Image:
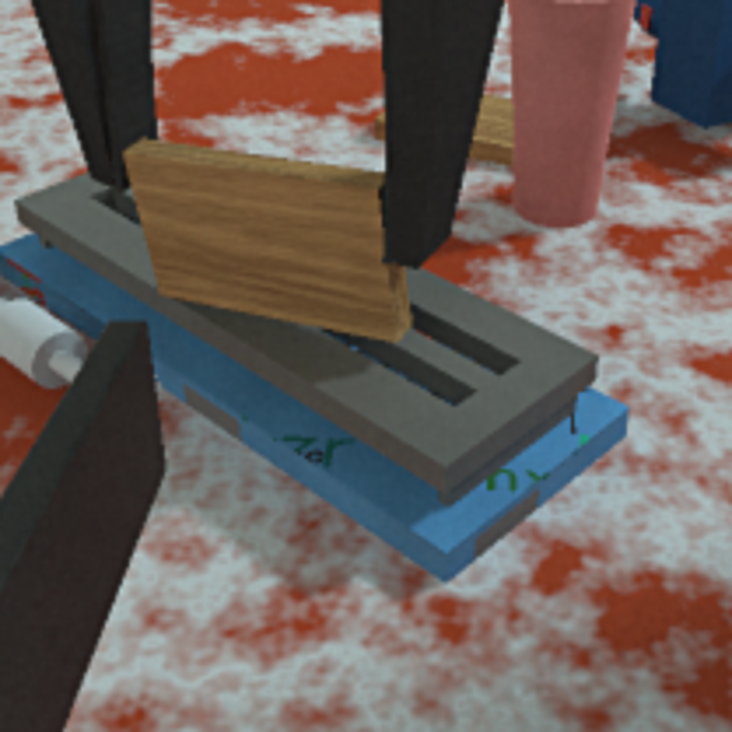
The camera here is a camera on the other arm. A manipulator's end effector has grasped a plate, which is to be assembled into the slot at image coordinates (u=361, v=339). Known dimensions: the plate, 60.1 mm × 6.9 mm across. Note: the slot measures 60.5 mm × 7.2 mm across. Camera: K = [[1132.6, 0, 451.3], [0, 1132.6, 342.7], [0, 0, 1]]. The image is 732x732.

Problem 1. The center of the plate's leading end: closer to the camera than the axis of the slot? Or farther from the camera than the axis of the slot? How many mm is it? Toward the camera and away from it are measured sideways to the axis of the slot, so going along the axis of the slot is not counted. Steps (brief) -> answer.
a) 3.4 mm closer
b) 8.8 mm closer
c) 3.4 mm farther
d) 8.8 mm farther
Leading end at (281, 310), slot at (361, 339)
Gap along the axis ≈ 2.8 mm
Pushed straight in, it lands at (282, 321)
Its miss has a component of 23.0 px farther from the camera
Scale that way ≈ 2.62 px/mm
Offset = 23.0 / 2.62 = 8.8 mm
Answer: d
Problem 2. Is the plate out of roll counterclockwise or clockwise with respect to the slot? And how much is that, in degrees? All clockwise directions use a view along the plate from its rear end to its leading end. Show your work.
Across its leading end, its midline runs from (169, 288) to (404, 334)
Matched to the slot, that would run from (197, 269) to (378, 357)
So it's rolled about 18° counterclockwise
Answer: Counterclockwise, 18 deg
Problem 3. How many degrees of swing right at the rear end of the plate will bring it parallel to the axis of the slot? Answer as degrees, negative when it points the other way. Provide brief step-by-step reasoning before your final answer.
Leading end at (281, 310)
30 mm back along its center line: (257, 186)
If it were straight, that would be at (270, 187)
The difference has a component of 13.2 px left
At about 4.99 px/mm, that's 13.2 / 4.99 = 2.6 mm
Its rear end leans asin(2.6 / 30) = 5° that way, so its leading end points right
Answer: 5
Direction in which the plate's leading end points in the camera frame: [0.08, 0.82, 0.57]
